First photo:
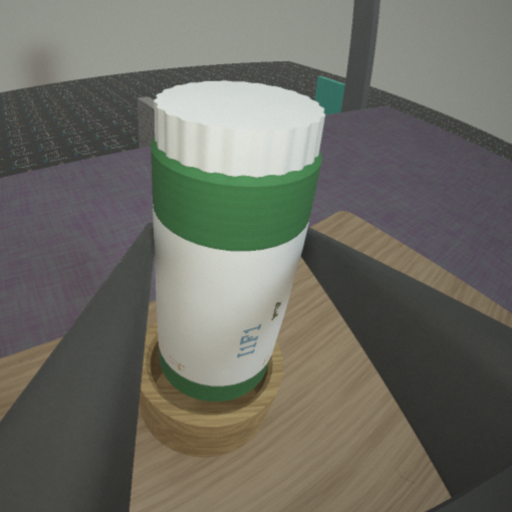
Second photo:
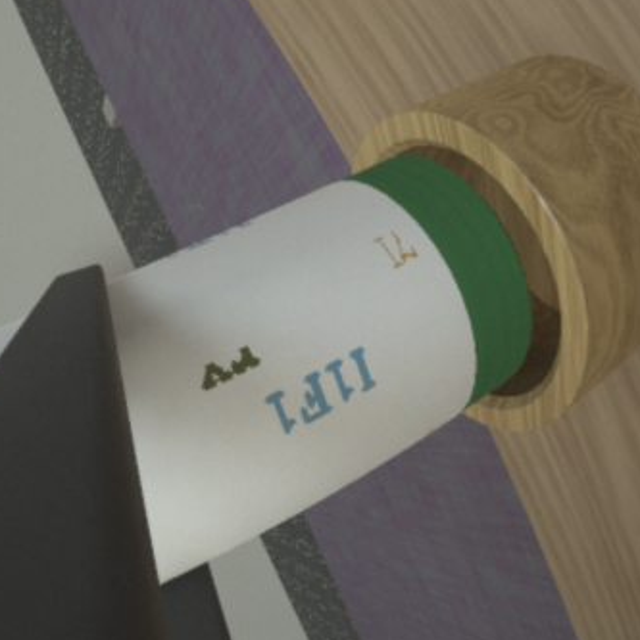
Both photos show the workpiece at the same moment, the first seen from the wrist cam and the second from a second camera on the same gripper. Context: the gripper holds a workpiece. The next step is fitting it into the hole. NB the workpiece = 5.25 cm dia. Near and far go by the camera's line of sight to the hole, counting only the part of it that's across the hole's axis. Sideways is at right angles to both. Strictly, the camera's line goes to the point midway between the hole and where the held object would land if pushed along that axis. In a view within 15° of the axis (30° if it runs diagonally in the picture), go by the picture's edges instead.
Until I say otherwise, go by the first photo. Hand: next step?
It's lined up and straight, so push it straight in.

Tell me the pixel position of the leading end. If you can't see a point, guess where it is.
x=213, y=356

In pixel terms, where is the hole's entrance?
x=209, y=359

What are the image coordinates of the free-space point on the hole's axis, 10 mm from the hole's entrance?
x=211, y=347

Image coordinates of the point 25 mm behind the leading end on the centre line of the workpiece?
x=218, y=325

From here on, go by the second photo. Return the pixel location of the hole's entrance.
x=451, y=279

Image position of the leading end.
x=445, y=271

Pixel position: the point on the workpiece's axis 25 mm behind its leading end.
x=351, y=323

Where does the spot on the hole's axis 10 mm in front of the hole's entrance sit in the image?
x=415, y=300

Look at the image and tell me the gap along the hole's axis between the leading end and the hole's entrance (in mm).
0.3 mm

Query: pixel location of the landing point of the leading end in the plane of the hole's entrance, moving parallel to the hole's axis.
x=446, y=270

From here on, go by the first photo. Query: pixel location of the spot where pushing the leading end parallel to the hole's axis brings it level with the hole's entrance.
x=213, y=357
